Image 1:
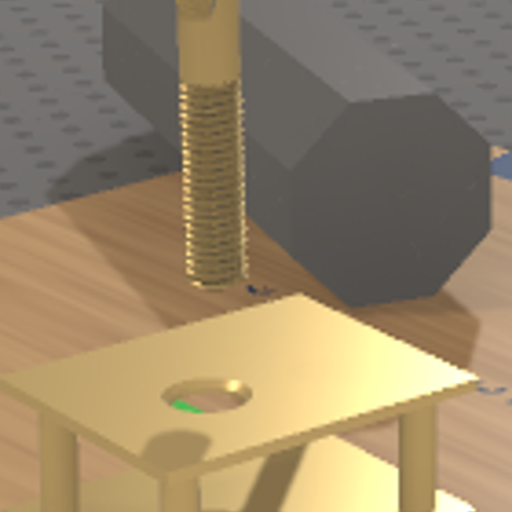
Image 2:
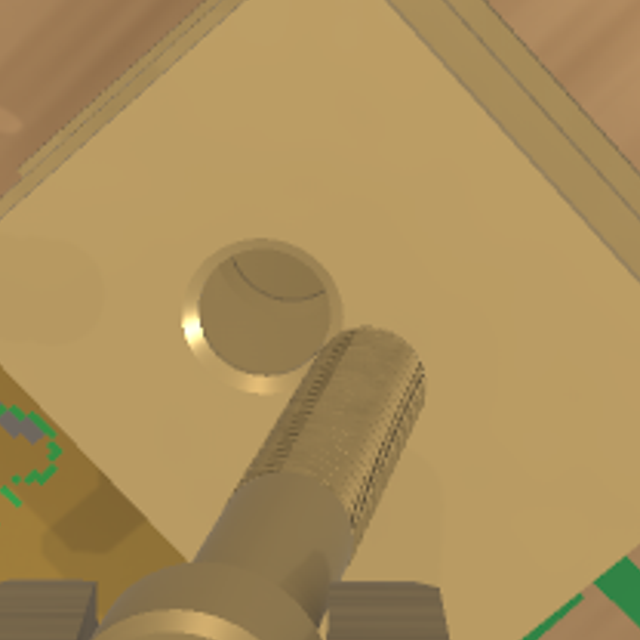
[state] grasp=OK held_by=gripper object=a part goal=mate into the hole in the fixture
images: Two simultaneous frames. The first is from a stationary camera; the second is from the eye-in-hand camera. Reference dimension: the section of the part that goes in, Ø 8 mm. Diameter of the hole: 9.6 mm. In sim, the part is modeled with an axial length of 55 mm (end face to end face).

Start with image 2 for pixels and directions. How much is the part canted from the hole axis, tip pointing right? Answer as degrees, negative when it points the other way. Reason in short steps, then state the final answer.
Tip at (369, 380)
30 mm back along its center line: (281, 546)
If it were straight, that would be at (331, 551)
The difference has a component of 49.5 px left
At about 17.65 px/mm, that's 49.5 / 17.65 = 2.8 mm
Its back end leans asin(2.8 / 30) = 5° that way, so its tip points right
=> 5
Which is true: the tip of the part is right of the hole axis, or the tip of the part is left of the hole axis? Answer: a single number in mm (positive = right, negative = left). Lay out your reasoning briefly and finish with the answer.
Tip at (369, 380), hole at (263, 316)
Gap along the axis ≈ 12.7 mm
Pushed straight in, it lands at (382, 323)
Its miss has a component of 116.6 px right
Scale that way ≈ 13.98 px/mm
Offset = 116.6 / 13.98 = 8.3 mm
=> 8.3
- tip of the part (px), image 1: (216, 277)
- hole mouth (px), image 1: (207, 395)
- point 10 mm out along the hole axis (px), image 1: (206, 321)
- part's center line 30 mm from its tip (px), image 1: (209, 62)
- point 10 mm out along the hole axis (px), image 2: (247, 360)
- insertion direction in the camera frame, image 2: [0.05, -0.26, 0.96]
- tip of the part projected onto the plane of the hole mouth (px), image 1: (218, 369)
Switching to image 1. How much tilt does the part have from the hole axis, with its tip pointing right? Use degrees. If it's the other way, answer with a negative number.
1
